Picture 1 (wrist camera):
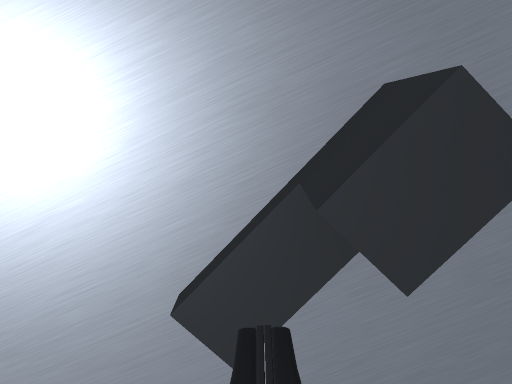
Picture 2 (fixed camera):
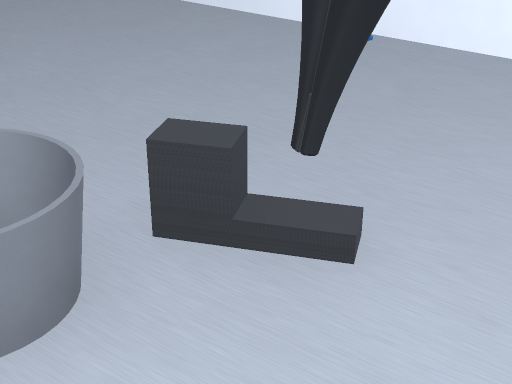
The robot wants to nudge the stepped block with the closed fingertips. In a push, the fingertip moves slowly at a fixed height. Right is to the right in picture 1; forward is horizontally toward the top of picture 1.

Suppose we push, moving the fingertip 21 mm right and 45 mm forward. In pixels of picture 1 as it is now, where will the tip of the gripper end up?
[351, 168]

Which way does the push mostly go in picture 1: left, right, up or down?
up

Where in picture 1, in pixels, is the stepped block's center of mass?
[349, 205]

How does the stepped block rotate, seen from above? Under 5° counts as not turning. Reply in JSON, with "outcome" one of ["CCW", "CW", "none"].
{"outcome": "CW"}

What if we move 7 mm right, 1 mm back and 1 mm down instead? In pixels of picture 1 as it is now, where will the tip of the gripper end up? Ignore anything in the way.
[289, 340]
